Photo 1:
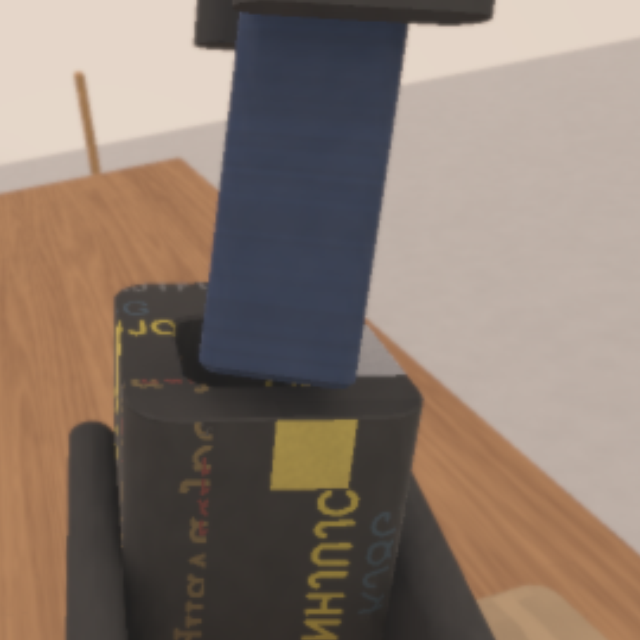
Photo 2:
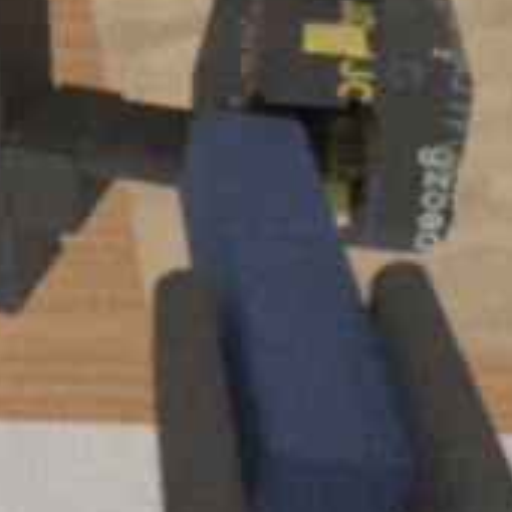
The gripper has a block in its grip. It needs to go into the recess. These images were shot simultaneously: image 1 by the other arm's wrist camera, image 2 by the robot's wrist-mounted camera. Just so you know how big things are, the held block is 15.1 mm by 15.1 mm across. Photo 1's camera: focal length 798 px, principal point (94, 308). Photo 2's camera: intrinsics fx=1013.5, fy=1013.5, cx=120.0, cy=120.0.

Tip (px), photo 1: (273, 365)
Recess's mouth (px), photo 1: (256, 346)
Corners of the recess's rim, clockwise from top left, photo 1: (169, 316), (313, 314), (359, 383), (187, 386)
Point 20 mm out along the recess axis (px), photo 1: (269, 176)
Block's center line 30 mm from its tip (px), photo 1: (312, 69)
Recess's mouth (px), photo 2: (304, 155)
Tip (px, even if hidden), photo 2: (238, 156)
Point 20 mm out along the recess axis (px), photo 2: (299, 238)
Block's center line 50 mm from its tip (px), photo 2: (316, 465)
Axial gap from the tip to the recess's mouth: 2.1 mm
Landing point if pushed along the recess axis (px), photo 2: (239, 149)
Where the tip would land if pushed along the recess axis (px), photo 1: (271, 383)
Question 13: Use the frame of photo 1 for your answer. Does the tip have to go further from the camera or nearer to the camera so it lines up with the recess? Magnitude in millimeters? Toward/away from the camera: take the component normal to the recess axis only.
Further, 8.7 mm
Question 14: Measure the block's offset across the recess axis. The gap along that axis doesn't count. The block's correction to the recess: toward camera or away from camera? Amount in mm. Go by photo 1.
Away from camera, 8.7 mm.
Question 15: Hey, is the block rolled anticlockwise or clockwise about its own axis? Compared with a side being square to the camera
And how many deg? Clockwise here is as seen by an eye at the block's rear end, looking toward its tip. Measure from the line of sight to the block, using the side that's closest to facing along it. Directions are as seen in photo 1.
Anticlockwise, 3°
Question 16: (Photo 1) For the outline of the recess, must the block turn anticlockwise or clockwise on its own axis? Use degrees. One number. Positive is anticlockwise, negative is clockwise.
12
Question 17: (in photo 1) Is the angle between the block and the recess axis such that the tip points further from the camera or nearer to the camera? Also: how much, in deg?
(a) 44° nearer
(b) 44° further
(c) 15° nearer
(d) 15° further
c
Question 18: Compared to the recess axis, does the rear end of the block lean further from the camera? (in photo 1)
Yes
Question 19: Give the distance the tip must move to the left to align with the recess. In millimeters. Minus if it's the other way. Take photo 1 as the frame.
2.0
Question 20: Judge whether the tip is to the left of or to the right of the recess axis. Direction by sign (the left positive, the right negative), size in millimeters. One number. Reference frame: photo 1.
-2.0
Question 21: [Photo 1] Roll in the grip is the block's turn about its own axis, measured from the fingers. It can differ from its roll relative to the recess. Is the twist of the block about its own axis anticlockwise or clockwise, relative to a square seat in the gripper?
Clockwise
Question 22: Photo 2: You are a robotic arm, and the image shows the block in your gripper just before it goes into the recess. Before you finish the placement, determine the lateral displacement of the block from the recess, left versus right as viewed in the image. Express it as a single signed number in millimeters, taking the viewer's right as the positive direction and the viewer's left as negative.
-8.9 mm
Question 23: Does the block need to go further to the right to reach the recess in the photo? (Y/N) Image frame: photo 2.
Y
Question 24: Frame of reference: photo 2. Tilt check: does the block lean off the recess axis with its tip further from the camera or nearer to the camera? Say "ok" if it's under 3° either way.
Nearer
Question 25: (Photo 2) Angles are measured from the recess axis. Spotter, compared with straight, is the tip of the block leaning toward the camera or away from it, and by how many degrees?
Toward the camera, 6°
